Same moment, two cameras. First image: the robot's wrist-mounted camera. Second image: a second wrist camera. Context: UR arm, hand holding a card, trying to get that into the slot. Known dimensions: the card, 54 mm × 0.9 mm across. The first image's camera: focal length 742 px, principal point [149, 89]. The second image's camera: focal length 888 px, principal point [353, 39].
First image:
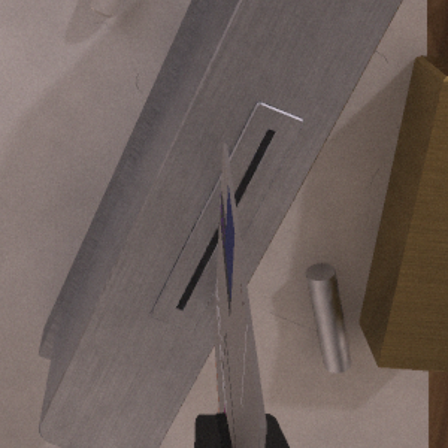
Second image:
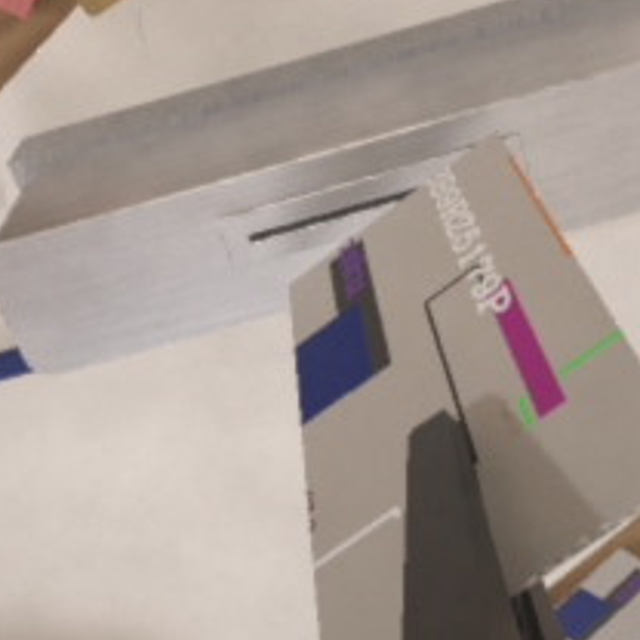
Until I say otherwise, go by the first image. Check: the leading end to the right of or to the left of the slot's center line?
Left
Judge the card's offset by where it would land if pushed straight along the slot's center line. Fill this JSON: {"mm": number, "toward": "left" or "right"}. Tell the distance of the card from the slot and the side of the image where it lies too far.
{"mm": 2, "toward": "left"}
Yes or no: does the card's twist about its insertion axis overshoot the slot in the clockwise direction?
No
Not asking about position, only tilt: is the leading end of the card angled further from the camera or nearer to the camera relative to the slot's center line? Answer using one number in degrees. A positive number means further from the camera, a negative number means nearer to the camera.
-1
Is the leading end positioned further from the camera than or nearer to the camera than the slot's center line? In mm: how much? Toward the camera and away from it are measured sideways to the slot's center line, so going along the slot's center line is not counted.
Further, 3 mm
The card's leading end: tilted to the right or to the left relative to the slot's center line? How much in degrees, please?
Right, 3 degrees
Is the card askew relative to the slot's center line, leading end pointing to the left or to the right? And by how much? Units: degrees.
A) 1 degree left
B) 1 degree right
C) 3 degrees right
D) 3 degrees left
C
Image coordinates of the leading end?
[220, 241]
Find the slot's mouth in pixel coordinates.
[223, 224]
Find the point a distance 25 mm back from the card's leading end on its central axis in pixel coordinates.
[225, 304]
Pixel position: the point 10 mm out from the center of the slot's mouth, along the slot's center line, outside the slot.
[228, 245]
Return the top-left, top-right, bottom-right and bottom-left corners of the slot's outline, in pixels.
[267, 130], [275, 133], [183, 309], [177, 307]
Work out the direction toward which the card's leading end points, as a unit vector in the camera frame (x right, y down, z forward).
[0.04, -0.35, 0.94]
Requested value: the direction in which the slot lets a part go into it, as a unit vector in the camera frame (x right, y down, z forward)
[0.00, -0.33, 0.94]
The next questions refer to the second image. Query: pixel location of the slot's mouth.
[375, 204]
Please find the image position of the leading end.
[391, 209]
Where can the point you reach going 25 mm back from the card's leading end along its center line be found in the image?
[413, 281]
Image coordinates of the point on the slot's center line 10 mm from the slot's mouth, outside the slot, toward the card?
[380, 229]
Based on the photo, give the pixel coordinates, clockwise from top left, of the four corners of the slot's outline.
[249, 235], [498, 164], [500, 172], [252, 243]
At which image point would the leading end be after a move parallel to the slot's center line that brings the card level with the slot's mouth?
[389, 200]
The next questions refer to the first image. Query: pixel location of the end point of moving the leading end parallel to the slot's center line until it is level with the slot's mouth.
[218, 234]
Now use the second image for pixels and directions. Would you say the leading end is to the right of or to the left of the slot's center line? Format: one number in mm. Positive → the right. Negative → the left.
3
